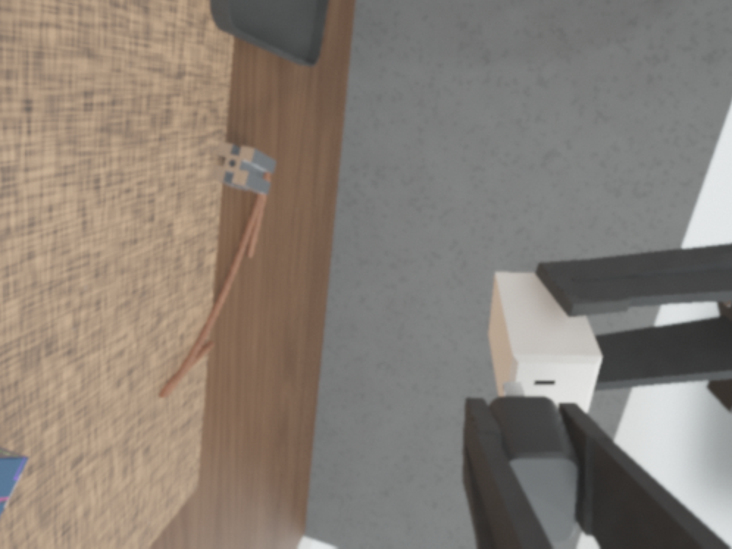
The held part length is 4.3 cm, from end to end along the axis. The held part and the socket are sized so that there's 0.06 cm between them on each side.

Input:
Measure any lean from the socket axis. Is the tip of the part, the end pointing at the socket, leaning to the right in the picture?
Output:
No
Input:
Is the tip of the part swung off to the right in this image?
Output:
No.
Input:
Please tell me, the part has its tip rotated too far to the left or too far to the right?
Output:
Too far to the left.
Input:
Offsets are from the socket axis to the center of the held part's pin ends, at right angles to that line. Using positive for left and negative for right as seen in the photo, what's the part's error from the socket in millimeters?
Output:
+11.0 mm
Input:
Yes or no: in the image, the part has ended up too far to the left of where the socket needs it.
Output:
Yes
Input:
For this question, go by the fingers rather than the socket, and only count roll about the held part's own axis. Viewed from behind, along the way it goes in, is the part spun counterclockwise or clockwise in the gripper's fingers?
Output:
counterclockwise
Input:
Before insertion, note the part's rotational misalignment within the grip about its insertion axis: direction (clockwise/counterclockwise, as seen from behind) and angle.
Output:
Counterclockwise, 5°
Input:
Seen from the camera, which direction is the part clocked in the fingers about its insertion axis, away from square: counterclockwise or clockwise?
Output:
counterclockwise
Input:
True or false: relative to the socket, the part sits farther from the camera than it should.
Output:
False
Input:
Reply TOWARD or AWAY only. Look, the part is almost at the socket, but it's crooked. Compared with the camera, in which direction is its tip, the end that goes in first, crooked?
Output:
AWAY
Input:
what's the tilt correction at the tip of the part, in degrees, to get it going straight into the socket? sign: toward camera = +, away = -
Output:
+13°
